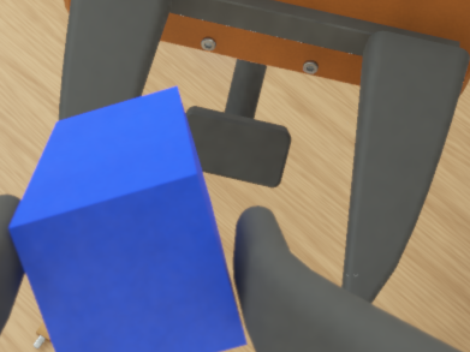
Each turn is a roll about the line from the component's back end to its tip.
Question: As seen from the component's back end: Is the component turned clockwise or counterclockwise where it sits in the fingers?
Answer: Counterclockwise
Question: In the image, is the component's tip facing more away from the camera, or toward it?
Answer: Away
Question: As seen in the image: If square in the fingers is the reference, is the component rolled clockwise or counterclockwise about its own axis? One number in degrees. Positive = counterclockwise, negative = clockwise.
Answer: 20
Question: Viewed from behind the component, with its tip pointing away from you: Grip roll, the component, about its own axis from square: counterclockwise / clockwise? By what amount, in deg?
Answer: Counterclockwise, 20°
